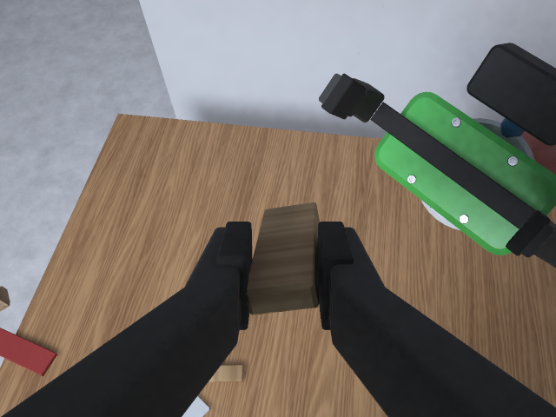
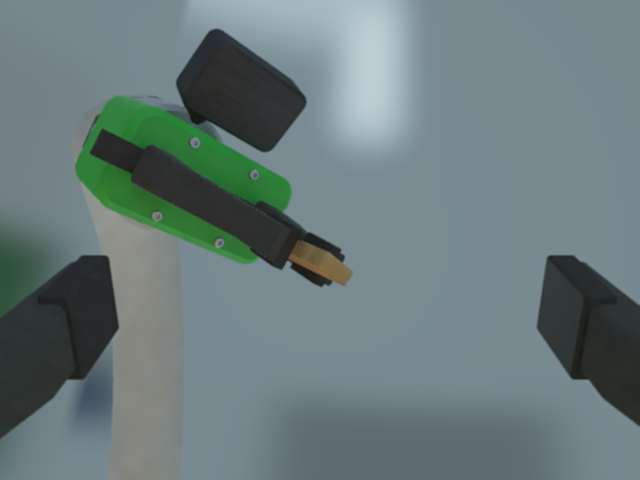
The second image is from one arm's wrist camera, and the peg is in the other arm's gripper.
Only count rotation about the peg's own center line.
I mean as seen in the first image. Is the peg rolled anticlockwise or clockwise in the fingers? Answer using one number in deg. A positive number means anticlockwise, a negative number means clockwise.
10.9
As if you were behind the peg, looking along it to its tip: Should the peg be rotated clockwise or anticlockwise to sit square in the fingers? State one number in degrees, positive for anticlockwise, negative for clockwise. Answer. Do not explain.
-10.9
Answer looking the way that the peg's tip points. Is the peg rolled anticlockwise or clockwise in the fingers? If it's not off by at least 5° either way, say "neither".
Anticlockwise
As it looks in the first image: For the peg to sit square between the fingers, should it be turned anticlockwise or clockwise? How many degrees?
Clockwise, 10.9°
